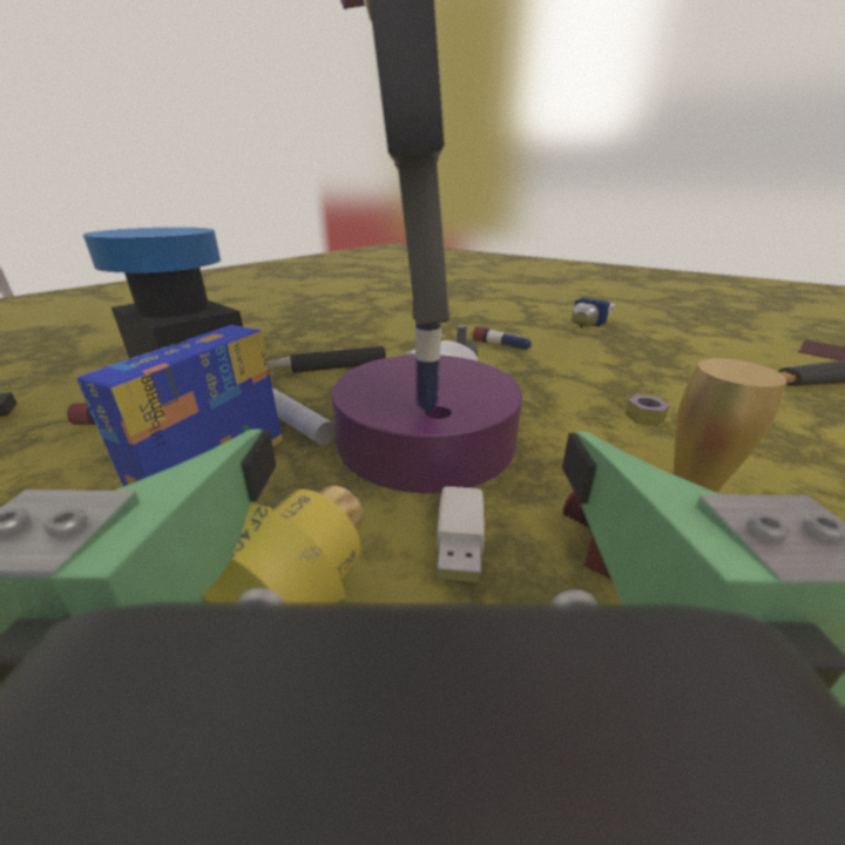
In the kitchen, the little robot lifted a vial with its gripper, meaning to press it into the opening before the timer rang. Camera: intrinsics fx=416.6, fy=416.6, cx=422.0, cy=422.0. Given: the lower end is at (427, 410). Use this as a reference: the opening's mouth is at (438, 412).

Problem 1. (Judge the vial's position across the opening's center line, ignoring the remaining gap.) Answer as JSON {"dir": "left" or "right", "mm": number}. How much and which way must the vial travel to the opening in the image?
{"dir": "right", "mm": 4.3}
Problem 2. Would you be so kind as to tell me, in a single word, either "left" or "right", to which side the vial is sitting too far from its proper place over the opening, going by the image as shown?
left
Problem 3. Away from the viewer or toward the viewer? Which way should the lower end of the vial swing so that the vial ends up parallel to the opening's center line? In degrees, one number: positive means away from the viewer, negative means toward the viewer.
-2
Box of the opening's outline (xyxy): [424, 406, 451, 418]
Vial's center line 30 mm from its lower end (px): (428, 334)
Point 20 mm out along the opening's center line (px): (439, 362)
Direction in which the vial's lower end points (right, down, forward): [-0.01, 0.85, 0.52]
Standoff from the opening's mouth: 0.8 mm
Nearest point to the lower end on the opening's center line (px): (438, 410)
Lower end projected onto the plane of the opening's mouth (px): (427, 412)
